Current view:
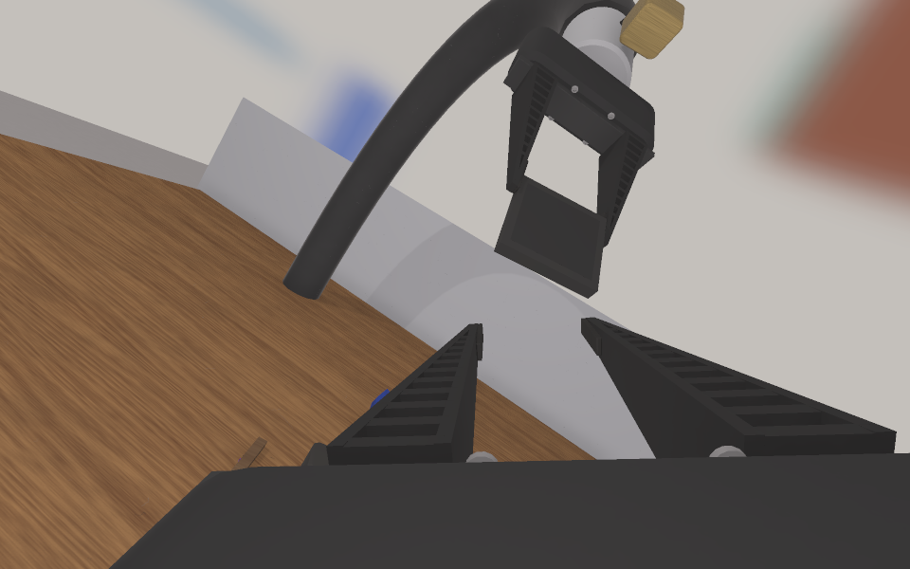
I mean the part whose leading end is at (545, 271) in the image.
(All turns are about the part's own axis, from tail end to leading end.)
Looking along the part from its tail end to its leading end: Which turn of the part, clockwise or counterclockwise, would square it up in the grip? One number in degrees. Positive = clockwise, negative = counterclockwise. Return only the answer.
-6
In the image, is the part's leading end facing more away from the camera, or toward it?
Toward
